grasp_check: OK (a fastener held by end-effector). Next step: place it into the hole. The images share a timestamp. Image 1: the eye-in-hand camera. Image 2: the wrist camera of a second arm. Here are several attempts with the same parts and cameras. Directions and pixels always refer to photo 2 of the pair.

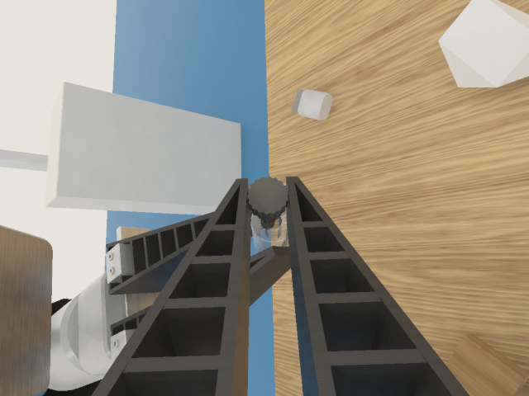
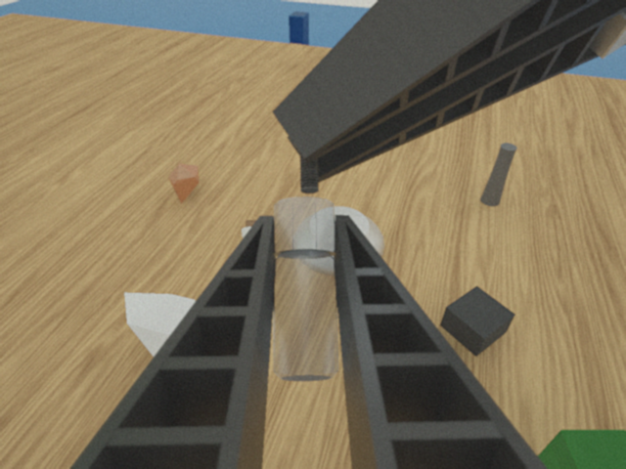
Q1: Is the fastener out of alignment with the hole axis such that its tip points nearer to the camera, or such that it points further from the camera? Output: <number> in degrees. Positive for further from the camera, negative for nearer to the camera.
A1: -1

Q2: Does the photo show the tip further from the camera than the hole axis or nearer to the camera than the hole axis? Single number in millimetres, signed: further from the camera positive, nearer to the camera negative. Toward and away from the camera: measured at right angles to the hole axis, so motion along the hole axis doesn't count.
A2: -2.2

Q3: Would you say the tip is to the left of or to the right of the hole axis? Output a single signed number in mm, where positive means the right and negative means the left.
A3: 1.5
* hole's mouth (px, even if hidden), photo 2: [304, 205]
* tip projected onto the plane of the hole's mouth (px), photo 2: [309, 202]

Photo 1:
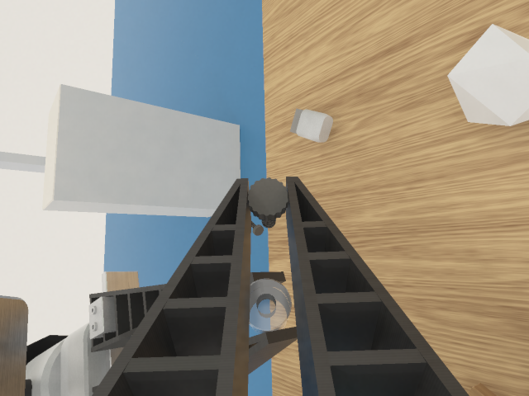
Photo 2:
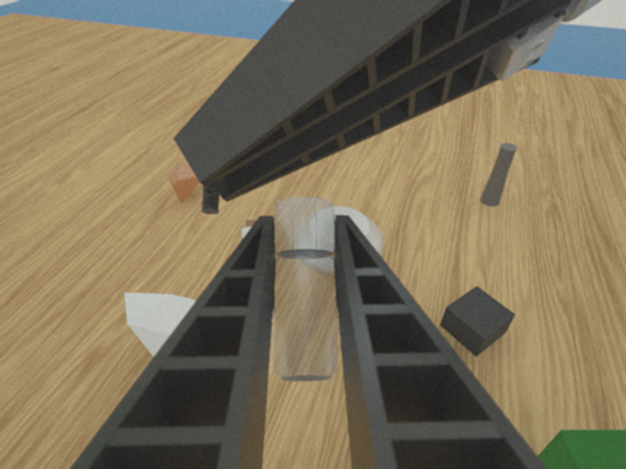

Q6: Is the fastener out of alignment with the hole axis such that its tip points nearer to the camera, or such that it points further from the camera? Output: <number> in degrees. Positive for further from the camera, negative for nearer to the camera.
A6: 0

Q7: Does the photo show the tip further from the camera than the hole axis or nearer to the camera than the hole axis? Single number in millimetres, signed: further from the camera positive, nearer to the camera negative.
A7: 10.3

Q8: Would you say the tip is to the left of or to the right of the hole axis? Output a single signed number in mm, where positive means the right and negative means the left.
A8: -25.1
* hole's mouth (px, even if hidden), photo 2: [304, 205]
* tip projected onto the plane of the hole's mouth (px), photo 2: [210, 213]

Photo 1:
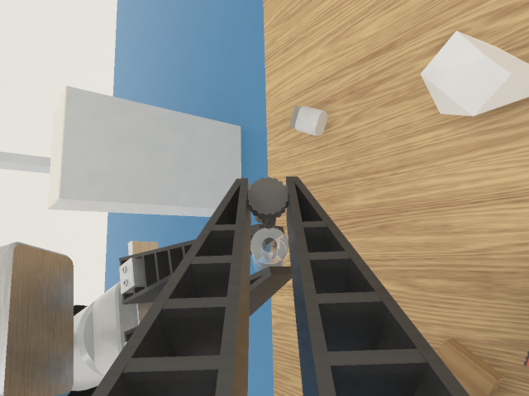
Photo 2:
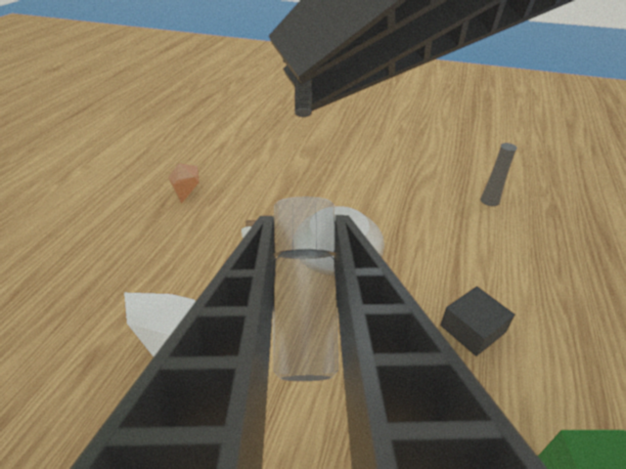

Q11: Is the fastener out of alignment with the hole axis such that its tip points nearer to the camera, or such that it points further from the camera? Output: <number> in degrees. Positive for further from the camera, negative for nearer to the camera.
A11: 0

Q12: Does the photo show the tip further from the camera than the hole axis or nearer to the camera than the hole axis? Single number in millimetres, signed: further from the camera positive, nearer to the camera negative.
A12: 0.0

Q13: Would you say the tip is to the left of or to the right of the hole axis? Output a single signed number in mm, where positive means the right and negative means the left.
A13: 0.0
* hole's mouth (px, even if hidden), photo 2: [304, 205]
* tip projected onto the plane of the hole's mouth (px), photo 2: [304, 205]

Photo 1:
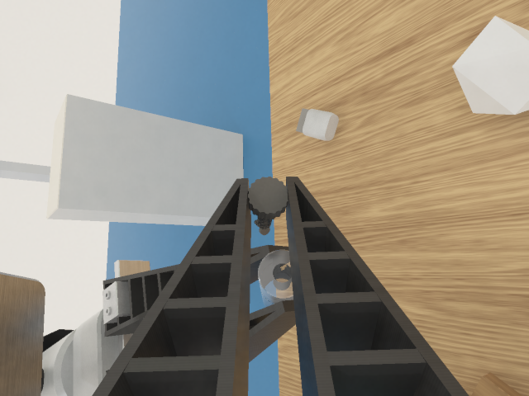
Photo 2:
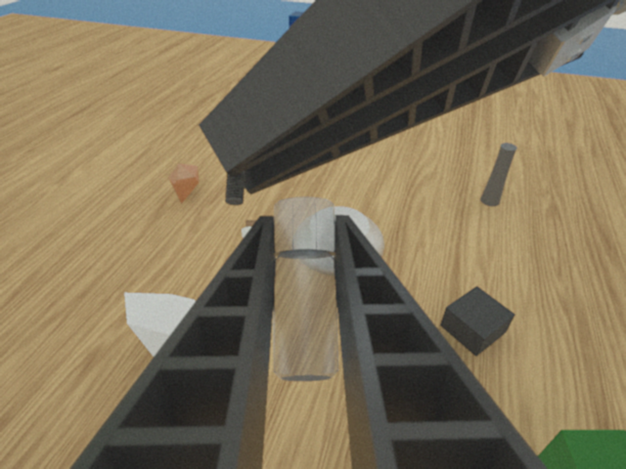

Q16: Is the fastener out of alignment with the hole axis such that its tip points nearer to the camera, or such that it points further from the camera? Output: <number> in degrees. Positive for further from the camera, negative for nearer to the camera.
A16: -5

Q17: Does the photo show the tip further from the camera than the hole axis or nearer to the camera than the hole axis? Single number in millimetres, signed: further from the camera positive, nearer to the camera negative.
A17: -0.2

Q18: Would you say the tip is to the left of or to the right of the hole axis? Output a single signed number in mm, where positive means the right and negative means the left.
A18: -18.1
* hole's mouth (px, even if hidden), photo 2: [304, 205]
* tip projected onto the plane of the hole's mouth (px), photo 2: [234, 203]

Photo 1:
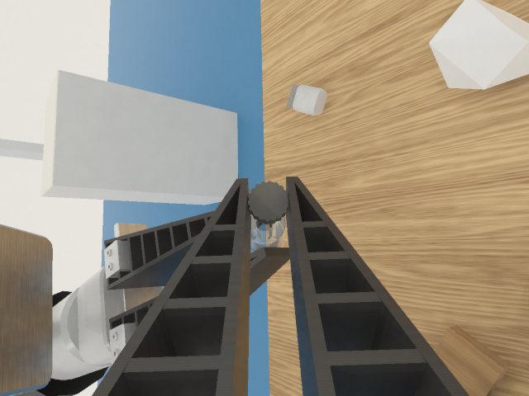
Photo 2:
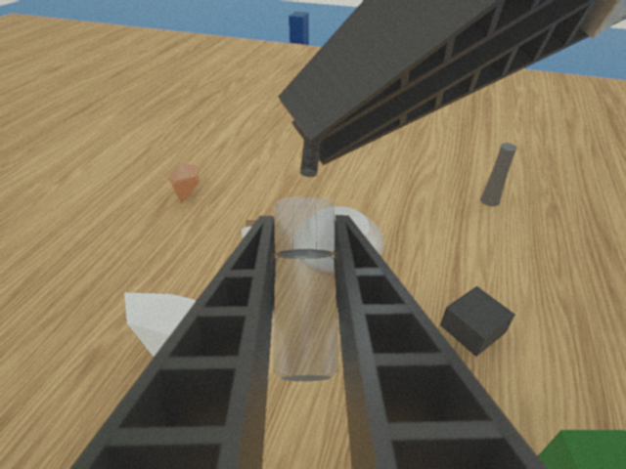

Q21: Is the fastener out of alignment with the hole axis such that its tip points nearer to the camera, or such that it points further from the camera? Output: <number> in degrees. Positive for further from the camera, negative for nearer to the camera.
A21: 0

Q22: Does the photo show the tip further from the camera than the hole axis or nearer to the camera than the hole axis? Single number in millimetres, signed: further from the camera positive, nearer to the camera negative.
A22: 0.7

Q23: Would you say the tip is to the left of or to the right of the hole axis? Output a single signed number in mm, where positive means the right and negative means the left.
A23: 1.2
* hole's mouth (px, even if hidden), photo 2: [304, 205]
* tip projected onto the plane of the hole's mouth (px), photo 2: [308, 205]
